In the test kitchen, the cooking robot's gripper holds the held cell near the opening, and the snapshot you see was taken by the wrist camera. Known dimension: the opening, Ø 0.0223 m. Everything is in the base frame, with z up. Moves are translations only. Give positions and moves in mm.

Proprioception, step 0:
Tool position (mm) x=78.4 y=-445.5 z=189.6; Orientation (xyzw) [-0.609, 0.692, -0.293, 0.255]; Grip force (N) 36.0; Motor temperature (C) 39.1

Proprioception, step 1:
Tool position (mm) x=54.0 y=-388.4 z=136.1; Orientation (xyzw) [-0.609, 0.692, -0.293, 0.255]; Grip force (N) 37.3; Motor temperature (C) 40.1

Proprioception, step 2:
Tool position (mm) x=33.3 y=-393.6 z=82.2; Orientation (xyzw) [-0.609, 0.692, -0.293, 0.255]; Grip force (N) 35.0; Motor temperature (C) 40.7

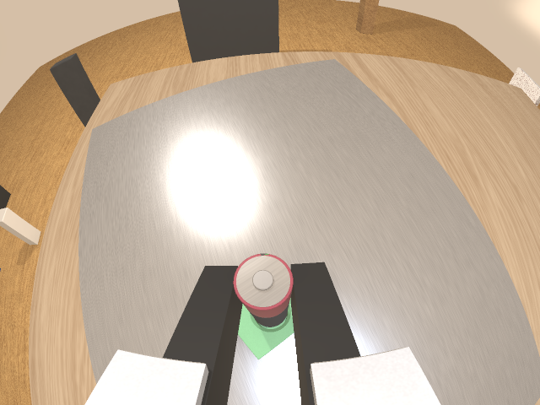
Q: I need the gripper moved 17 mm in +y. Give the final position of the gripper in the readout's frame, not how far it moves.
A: x=33.3 y=-376.6 z=82.2

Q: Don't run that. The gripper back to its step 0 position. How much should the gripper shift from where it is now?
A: x=45.1 y=-51.9 z=107.4
